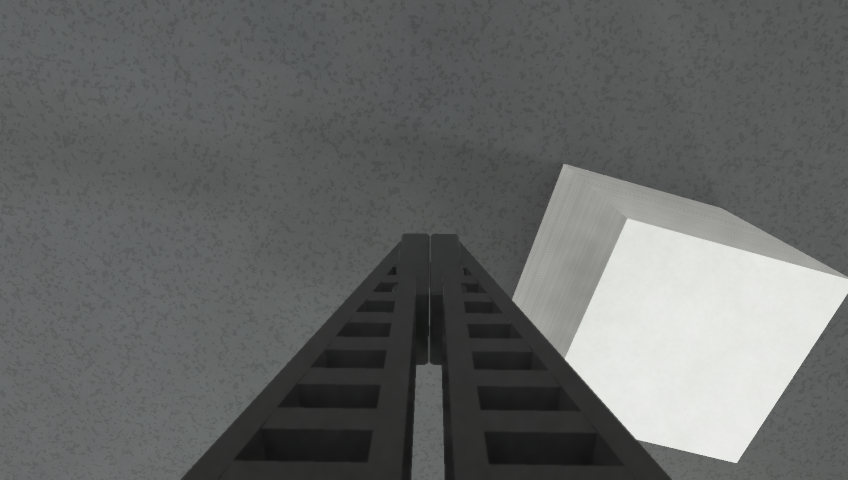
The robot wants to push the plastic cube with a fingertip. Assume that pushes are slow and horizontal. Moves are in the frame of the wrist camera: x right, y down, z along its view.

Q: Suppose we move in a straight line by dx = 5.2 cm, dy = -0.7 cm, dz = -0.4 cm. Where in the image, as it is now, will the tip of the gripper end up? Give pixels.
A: (641, 235)

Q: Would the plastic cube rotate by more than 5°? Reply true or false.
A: true

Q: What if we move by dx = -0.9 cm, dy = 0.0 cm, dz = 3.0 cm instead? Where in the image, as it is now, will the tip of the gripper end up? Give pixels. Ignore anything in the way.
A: (401, 259)

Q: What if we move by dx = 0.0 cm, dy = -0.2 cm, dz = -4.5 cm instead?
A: (433, 262)

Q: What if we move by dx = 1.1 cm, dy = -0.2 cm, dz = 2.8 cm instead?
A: (463, 252)

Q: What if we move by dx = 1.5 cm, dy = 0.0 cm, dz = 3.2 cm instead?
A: (476, 259)

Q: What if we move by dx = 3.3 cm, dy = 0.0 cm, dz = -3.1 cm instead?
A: (602, 271)
